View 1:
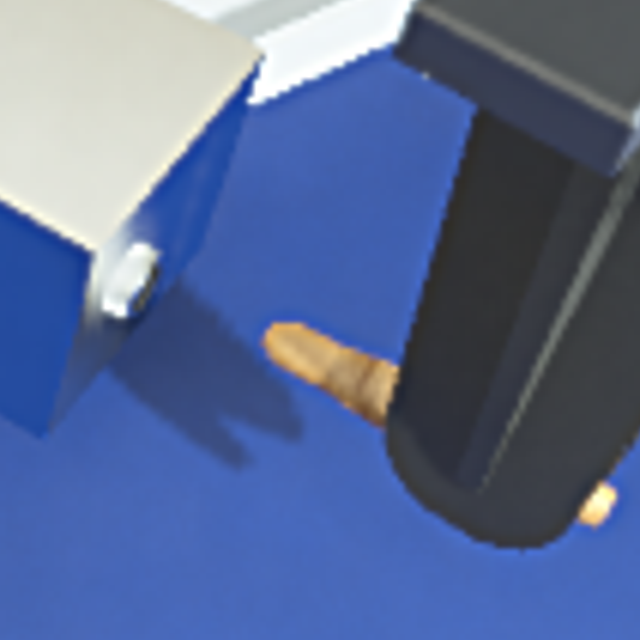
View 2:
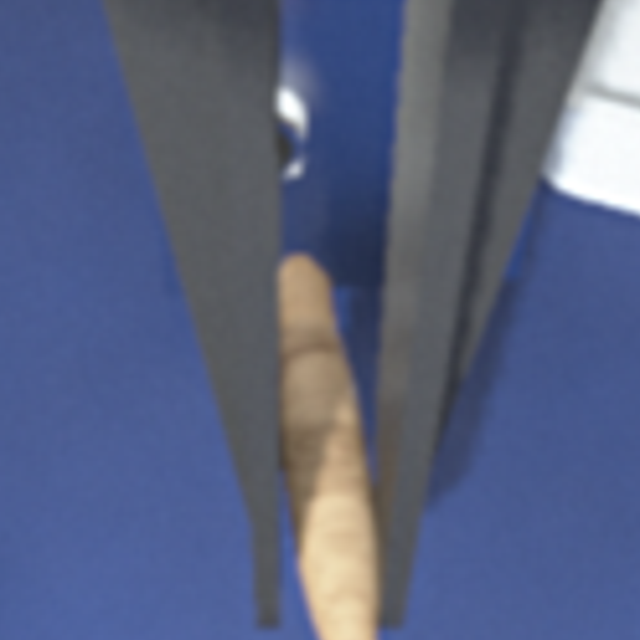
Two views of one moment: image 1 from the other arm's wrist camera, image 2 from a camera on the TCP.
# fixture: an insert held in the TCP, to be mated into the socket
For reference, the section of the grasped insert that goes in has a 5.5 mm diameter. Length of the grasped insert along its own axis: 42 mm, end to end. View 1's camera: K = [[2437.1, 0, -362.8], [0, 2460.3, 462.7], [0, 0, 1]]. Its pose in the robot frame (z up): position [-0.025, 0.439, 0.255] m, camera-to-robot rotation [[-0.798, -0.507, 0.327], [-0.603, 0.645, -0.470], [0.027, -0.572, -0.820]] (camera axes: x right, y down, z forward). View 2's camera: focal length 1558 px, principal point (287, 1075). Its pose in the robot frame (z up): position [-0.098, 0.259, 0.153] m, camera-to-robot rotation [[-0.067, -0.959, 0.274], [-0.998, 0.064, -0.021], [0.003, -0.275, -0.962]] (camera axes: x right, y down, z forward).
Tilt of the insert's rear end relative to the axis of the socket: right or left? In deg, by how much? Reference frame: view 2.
Right, 3°

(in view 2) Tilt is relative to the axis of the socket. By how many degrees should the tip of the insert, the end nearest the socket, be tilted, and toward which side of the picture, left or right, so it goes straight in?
3° to the right
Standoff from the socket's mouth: 14.9 mm
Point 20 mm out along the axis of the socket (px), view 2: (276, 317)
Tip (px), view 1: (268, 334)
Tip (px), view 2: (297, 266)
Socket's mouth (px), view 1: (146, 289)
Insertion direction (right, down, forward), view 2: [-0.07, -0.96, 0.27]
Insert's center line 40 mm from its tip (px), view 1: (587, 500)
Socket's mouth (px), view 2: (262, 151)
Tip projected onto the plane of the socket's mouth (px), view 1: (158, 272)
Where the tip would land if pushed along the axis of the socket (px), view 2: (287, 143)
